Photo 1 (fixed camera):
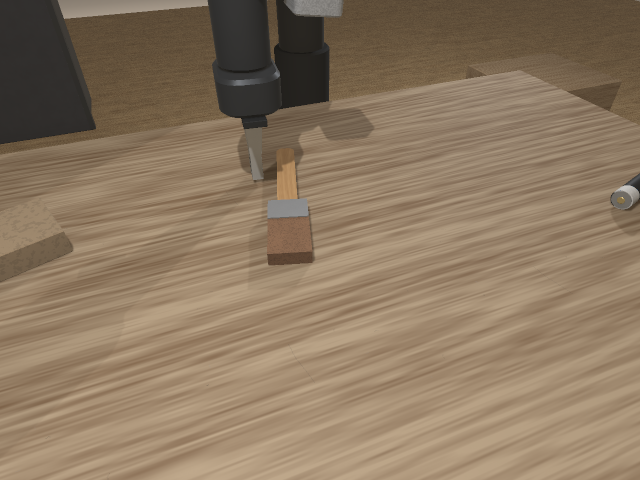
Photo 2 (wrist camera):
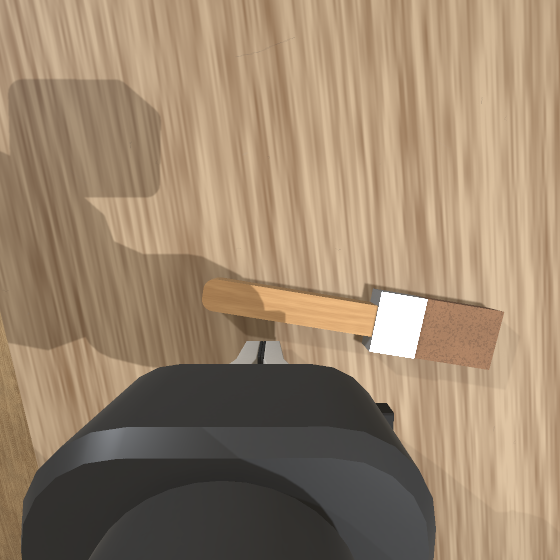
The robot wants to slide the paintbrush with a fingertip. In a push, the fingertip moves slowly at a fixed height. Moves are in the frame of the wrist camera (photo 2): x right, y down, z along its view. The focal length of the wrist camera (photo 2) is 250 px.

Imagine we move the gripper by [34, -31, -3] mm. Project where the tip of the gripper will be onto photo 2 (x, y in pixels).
[321, 298]

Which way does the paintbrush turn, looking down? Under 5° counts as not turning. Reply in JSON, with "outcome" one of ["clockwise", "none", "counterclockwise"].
{"outcome": "clockwise"}
